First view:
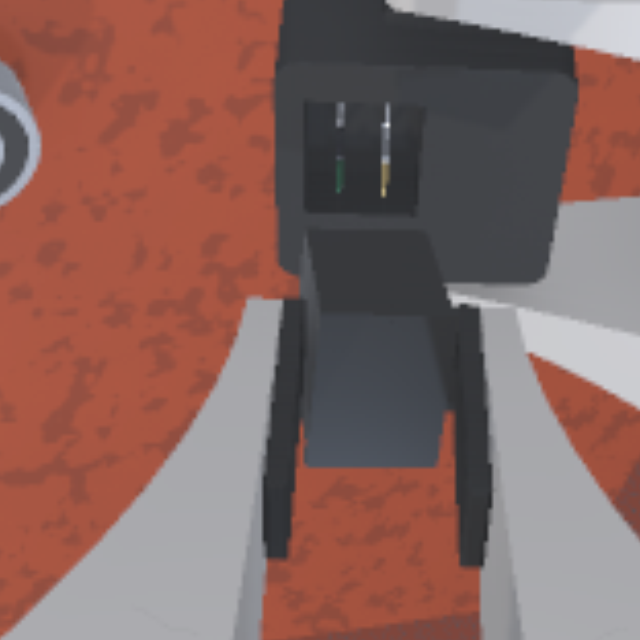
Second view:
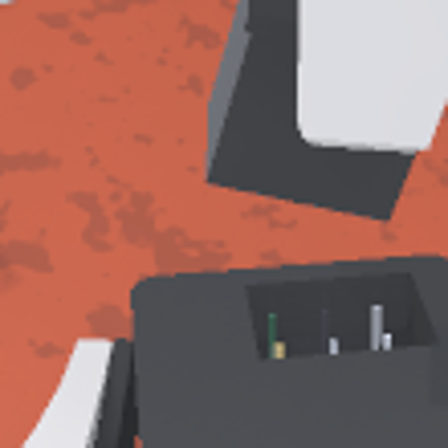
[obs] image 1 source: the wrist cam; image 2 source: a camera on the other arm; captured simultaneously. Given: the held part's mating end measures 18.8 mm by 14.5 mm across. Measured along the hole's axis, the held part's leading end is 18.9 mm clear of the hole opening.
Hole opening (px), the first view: (362, 161)
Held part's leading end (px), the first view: (358, 295)
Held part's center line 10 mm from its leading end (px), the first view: (369, 343)
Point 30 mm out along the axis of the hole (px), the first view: (354, 341)
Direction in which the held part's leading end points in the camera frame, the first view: [-0.12, -0.47, 0.87]
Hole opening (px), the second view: (338, 313)
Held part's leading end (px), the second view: (295, 164)
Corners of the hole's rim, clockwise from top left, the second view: (244, 285), (410, 271), (440, 344), (259, 360)
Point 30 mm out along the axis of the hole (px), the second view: (341, 60)
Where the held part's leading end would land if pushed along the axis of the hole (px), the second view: (296, 318)
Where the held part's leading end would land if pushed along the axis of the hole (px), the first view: (362, 187)
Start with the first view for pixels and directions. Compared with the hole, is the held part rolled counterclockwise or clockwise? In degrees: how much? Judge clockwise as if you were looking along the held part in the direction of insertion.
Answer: 5° clockwise
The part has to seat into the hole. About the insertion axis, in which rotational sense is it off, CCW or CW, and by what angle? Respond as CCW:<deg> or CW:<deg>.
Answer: CW:5
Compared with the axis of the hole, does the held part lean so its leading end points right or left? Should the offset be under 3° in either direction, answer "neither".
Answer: Left
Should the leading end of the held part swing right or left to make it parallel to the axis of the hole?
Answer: Right
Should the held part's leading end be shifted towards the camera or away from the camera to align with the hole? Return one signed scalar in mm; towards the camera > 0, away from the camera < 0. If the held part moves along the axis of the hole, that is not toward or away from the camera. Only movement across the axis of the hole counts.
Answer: 4.8
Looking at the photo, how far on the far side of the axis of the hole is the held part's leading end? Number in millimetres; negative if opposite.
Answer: 4.8
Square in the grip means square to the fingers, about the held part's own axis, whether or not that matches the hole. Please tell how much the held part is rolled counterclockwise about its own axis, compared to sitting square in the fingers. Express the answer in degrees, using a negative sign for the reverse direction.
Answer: -4
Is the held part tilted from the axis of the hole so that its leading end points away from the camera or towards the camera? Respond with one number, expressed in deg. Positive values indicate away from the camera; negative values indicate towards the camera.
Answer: 15
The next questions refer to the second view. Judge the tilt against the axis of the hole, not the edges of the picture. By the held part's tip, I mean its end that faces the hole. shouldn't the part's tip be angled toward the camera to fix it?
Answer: yes
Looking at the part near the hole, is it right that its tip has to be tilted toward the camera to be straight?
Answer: Yes
